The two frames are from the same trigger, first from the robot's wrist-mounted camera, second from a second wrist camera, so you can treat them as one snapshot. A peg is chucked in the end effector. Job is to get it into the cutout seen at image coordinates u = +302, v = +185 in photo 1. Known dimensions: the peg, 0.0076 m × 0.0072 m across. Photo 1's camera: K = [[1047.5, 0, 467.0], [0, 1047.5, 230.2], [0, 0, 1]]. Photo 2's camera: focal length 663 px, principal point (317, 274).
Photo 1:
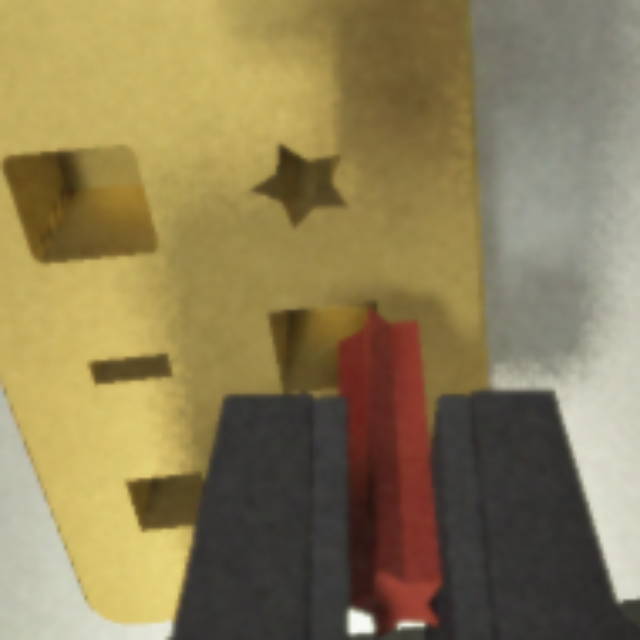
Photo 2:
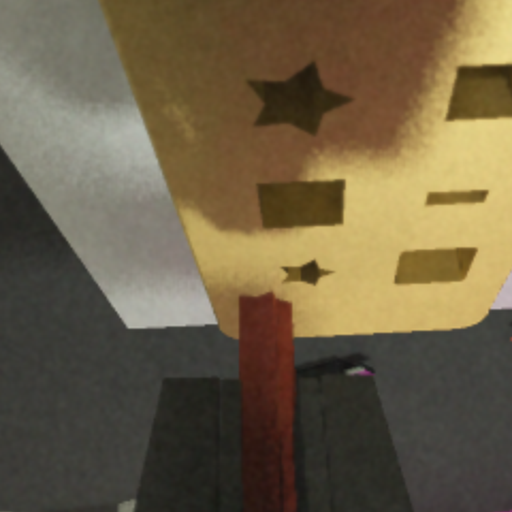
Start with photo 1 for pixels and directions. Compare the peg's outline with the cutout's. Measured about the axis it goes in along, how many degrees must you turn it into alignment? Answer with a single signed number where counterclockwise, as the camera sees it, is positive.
+7 degrees
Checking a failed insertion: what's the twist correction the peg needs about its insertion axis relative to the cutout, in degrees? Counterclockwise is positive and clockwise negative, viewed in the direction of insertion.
7°
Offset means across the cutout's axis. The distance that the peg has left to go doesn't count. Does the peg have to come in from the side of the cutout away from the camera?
Yes
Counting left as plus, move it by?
7.3 mm
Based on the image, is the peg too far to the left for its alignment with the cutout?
No
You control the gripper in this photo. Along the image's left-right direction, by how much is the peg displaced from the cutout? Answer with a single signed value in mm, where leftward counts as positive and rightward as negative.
-7.3 mm
